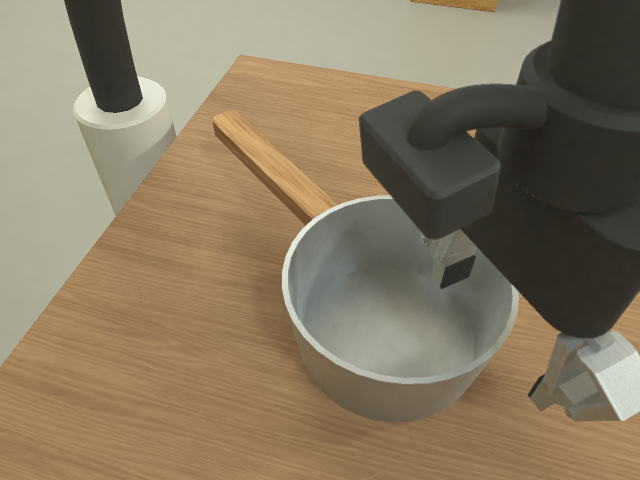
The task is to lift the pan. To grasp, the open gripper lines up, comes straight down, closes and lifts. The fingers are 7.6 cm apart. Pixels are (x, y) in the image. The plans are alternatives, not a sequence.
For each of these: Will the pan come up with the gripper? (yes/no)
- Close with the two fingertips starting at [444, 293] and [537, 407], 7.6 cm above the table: no
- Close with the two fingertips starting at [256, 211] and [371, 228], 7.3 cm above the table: no
